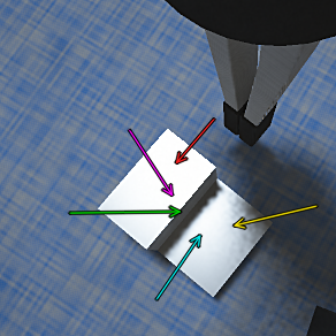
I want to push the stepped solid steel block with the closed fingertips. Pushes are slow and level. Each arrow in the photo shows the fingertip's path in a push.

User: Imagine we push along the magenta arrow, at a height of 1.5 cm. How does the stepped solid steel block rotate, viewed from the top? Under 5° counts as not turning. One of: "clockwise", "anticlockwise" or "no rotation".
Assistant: no rotation
